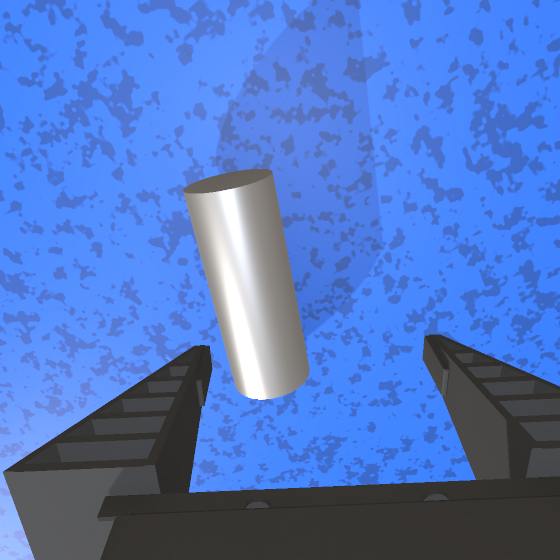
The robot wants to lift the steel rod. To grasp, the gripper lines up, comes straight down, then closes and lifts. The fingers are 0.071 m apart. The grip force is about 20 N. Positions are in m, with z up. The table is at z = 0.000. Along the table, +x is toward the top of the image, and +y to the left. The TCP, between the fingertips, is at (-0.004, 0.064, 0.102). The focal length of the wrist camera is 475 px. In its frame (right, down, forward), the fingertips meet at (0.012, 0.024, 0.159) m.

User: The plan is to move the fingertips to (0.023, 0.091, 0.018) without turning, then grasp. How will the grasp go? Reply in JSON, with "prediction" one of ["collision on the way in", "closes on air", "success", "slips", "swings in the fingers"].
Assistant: {"prediction": "swings in the fingers"}

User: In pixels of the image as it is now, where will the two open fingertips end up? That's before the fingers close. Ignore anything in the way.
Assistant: (171, 211) and (321, 204)

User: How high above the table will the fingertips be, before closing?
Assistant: 0.018 m

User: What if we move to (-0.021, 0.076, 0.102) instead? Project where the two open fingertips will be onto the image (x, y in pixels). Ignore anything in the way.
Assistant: (178, 396) and (382, 387)

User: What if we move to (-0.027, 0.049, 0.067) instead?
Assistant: (260, 357) and (428, 349)

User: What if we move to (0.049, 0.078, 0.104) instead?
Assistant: (150, 200) and (398, 188)

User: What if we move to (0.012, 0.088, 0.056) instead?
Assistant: (164, 263) and (337, 255)
